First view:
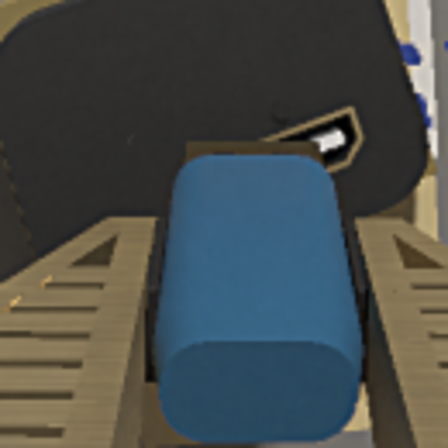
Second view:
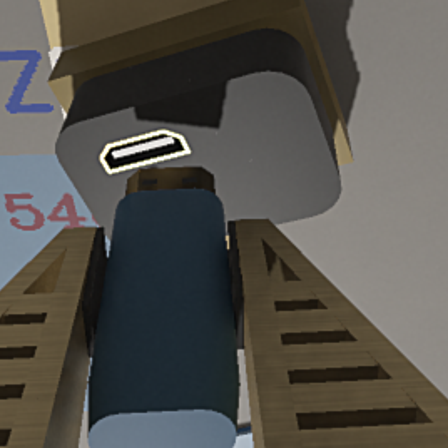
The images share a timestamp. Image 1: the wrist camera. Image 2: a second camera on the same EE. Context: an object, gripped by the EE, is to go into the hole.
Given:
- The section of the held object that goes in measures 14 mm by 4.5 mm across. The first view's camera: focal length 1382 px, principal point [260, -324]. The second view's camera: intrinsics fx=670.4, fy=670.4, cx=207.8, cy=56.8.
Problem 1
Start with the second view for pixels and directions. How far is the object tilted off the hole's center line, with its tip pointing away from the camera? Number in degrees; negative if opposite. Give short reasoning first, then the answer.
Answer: Tip at [170, 178]
30 mm back along its center line: [166, 314]
If it were straight, that would be at [145, 343]
The difference has a component of 28.4 px towards the camera
At about 5.13 px/mm, that's 28.4 / 5.13 = 5.5 mm
Its back end leans asin(5.5 / 30) = 11° that way, so its tip points away from the camera
Answer: 11
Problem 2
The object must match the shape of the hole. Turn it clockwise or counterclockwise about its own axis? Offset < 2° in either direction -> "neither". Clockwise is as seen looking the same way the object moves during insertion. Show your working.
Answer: Across its tip, its midline runs from [127, 180] to [214, 176]
Matched to the hole, that would run from [131, 192] to [211, 164]
So it's rolled about 19° clockwise
Answer: counterclockwise
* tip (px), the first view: [253, 161]
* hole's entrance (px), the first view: [296, 155]
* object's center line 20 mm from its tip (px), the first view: [255, 239]
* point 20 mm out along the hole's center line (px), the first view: [325, 192]
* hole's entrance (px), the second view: [142, 150]
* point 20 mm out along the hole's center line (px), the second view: [122, 239]
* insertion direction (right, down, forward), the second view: [0.06, -0.53, 0.85]
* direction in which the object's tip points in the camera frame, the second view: [-0.03, -0.38, 0.93]
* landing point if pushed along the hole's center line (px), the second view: [174, 153]
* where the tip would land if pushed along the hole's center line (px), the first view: [246, 151]
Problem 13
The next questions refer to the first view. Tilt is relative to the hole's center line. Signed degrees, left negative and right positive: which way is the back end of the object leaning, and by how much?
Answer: -6°
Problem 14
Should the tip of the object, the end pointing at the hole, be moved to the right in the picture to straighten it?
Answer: No
